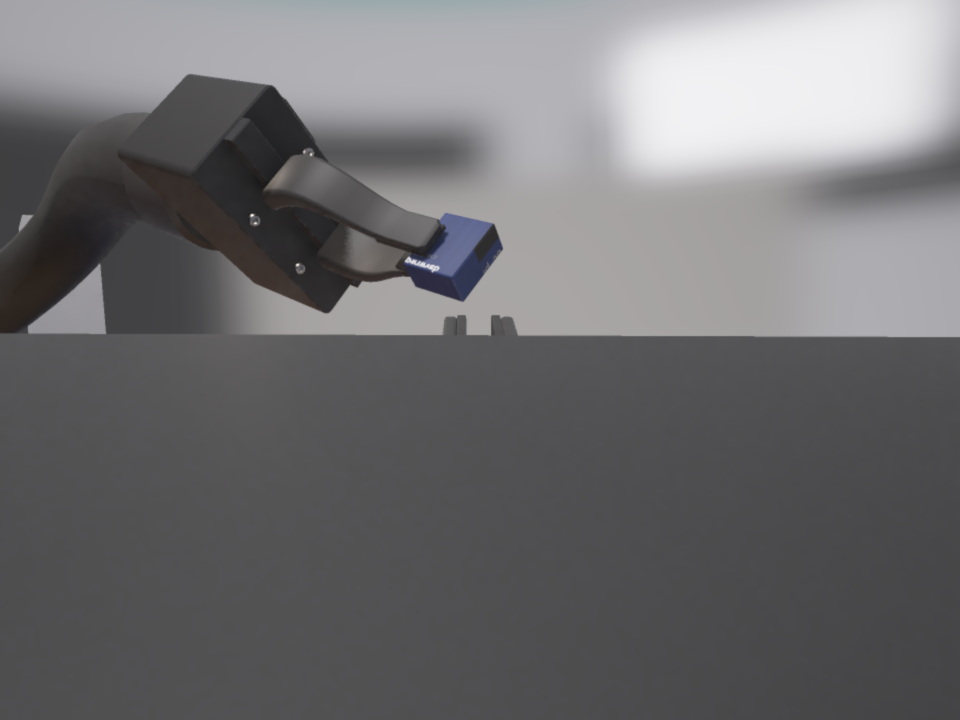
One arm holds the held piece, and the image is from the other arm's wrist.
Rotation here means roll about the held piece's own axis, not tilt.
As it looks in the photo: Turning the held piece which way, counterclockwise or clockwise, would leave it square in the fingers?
counterclockwise
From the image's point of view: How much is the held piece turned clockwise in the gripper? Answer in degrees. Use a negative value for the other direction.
7
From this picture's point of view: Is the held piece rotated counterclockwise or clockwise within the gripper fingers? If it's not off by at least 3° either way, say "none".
clockwise
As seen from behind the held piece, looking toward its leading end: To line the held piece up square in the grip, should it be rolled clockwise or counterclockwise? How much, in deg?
7° clockwise
